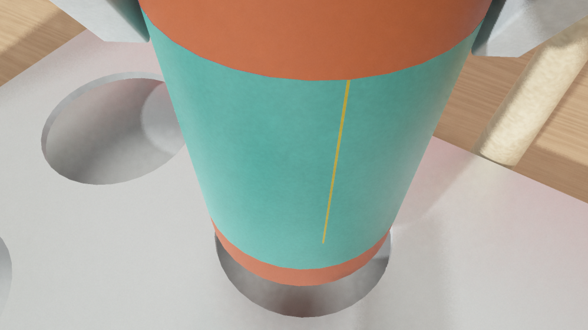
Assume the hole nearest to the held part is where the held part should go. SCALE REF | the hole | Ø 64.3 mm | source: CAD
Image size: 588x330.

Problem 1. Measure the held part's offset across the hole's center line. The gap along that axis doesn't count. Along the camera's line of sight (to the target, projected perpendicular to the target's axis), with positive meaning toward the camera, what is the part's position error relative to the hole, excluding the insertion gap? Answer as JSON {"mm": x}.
{"mm": 3}
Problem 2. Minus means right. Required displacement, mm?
-1 mm
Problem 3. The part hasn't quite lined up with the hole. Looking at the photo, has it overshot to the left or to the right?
It has overshot to the left.
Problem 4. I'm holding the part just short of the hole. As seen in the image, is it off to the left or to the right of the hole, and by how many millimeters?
To the left, 1 mm
